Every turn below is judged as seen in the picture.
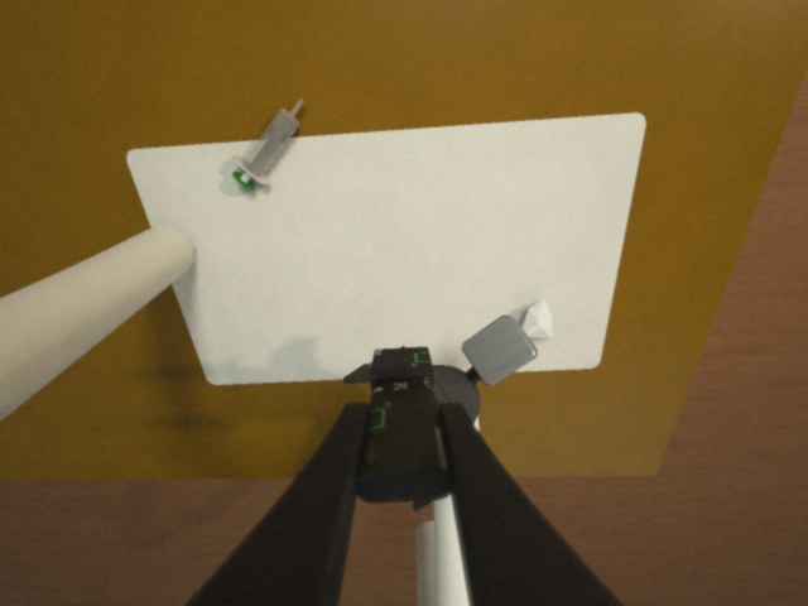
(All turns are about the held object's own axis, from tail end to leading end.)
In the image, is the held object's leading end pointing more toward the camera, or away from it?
away
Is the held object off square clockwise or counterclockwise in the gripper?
counterclockwise
